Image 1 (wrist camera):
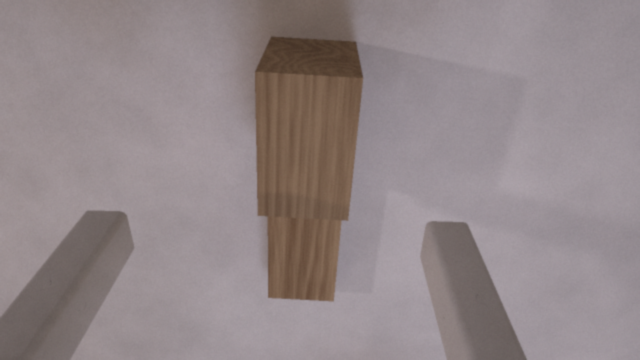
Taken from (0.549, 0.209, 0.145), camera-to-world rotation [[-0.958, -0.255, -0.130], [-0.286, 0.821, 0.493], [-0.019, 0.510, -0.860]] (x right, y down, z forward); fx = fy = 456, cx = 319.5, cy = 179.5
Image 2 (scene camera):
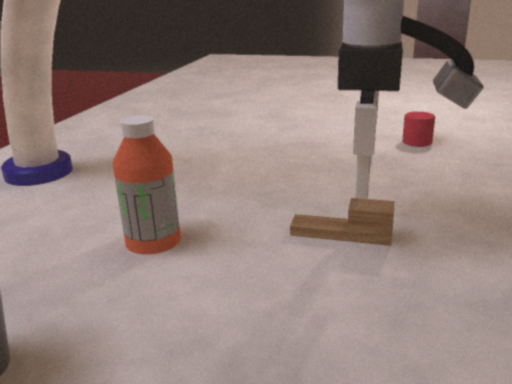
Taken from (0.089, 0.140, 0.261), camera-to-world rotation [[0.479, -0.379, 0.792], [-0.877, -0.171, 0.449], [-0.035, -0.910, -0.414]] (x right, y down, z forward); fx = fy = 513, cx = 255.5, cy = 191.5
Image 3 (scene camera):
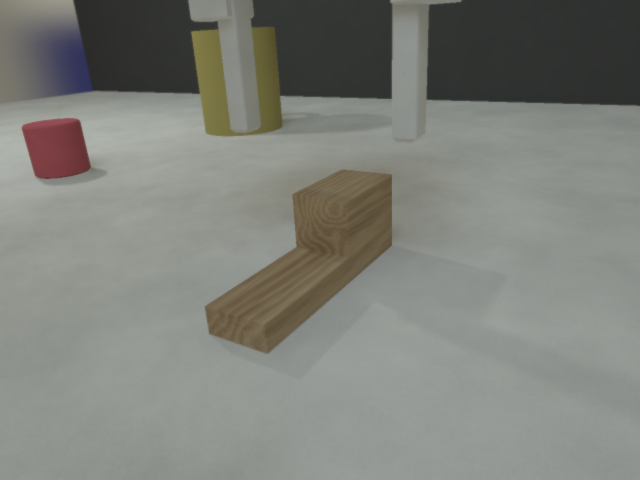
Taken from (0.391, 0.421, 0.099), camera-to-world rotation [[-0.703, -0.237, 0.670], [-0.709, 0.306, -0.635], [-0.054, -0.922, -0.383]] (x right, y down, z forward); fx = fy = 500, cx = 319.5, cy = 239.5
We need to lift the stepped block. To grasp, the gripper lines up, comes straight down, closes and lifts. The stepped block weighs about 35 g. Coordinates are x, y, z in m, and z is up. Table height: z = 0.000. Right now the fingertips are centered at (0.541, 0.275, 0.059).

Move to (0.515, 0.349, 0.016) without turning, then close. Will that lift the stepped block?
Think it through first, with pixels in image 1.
Open fingertips: (223, 320) and (391, 325)
Their height above the table: 0.016 m
Way in: clear.
Between the pads: nothing. They close 0.060 m to the side of it.
Answer: No
